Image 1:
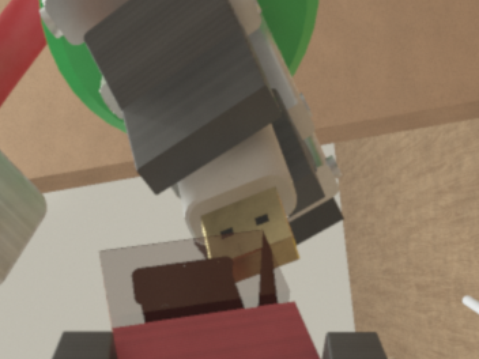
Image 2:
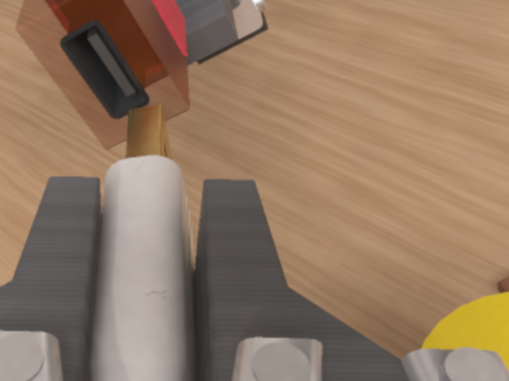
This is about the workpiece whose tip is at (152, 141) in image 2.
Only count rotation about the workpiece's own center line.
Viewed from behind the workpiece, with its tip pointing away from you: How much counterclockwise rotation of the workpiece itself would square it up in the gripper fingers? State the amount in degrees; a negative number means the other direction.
-11
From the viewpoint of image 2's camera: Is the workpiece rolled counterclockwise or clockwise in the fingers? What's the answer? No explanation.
counterclockwise
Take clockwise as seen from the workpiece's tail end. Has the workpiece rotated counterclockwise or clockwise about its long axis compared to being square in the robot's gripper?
counterclockwise
